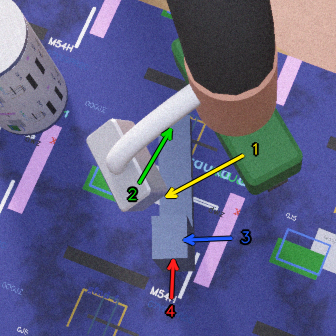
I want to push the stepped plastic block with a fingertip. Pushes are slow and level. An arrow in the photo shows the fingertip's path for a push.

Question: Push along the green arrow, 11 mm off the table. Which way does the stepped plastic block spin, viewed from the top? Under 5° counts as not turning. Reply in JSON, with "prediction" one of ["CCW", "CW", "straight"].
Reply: {"prediction": "CW"}
